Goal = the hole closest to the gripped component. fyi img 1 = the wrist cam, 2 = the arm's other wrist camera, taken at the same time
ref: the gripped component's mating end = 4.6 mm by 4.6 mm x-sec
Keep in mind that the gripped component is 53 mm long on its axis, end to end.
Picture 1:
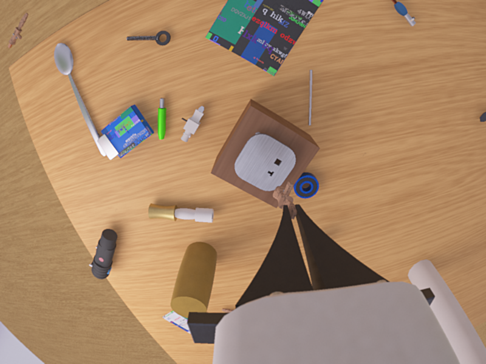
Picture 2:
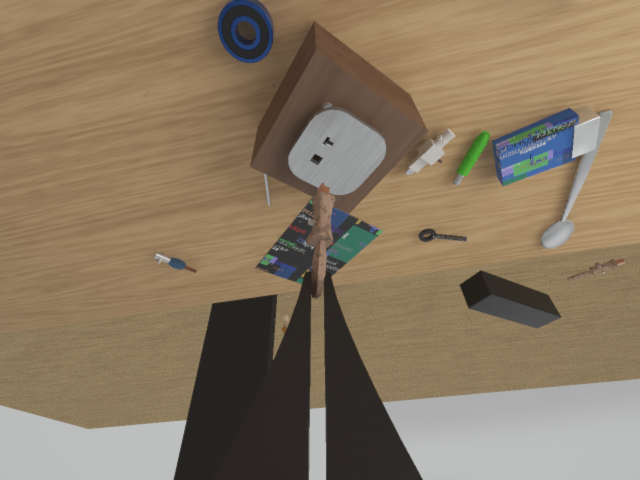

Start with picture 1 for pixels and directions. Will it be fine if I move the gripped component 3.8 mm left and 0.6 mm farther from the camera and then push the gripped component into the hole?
No. Tilt the gripped component's back end 7° left and 10° farther from the camera, pivoting on its leading end. Twist it 9° clockwise, as seen from its back end. Then make that move, and slide it straight in.
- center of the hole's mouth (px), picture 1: [270, 173]
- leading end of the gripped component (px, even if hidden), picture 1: [278, 190]
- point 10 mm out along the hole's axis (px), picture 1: [271, 177]
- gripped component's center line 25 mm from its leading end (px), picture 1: [284, 200]
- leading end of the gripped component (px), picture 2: [324, 187]
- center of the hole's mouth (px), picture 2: [328, 142]
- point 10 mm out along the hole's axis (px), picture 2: [329, 153]
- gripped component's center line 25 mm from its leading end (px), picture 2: [321, 232]
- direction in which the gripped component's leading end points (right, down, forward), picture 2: [0.06, -0.86, 0.50]
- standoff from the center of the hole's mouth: 35.5 mm
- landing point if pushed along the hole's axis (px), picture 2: [321, 144]
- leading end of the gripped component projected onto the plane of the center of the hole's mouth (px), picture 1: [274, 171]
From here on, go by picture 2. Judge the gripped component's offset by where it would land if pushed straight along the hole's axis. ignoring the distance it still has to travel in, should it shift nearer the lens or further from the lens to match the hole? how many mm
nearer the lens, 0.9 mm
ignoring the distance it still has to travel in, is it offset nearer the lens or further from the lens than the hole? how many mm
further from the lens, 0.9 mm
